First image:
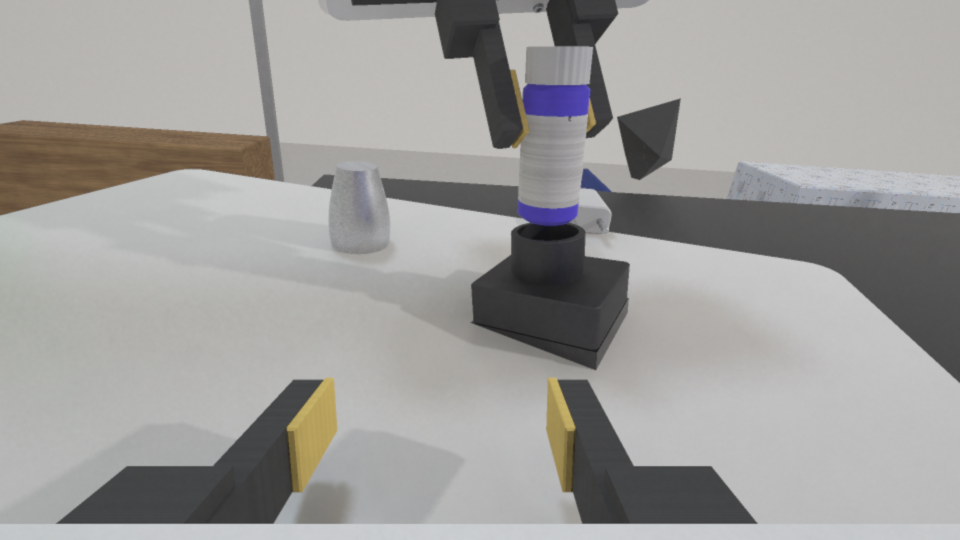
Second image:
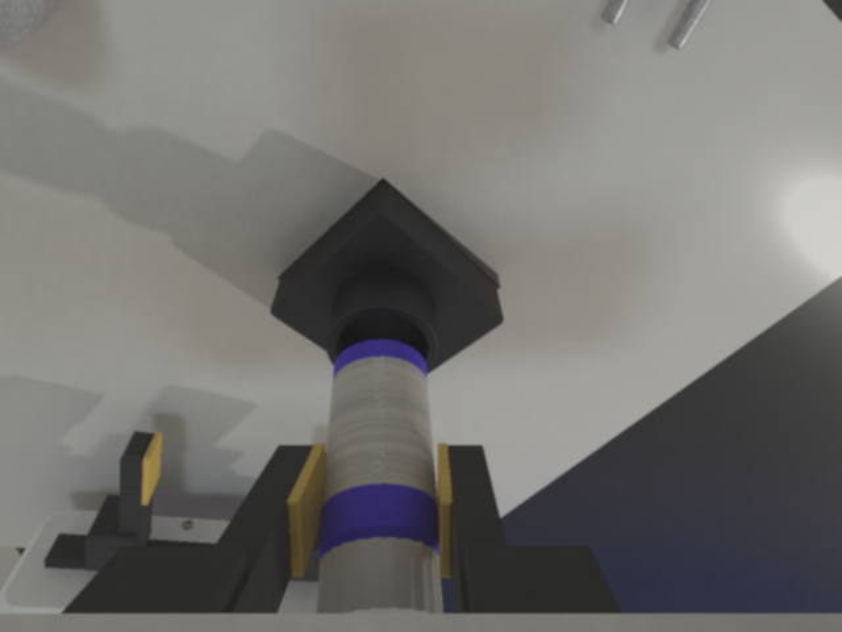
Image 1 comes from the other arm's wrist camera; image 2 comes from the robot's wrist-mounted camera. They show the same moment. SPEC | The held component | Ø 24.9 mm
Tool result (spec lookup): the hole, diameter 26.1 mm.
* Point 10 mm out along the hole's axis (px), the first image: (547, 208)
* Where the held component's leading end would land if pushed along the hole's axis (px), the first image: (546, 231)
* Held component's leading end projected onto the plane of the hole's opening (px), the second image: (381, 350)
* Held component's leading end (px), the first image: (547, 217)
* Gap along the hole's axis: 6.2 mm
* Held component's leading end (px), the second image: (380, 365)

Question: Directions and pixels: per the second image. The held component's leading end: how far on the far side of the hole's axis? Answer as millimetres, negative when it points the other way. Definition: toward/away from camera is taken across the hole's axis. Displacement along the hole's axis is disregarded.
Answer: 0.0

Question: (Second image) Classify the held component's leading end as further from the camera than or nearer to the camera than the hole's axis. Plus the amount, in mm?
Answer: 0.0 mm
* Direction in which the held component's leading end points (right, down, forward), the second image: [-0.06, -0.69, 0.72]
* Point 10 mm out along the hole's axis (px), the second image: (381, 375)
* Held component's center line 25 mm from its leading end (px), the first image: (551, 157)
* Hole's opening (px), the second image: (382, 350)

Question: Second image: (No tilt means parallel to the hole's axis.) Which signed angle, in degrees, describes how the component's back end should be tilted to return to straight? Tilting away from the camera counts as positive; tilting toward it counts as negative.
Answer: -4°
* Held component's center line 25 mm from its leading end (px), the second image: (380, 445)

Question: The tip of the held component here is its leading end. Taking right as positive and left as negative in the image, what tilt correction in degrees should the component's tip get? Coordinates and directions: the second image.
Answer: 2°
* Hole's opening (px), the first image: (547, 231)
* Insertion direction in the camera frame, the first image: [0.05, 0.93, 0.38]
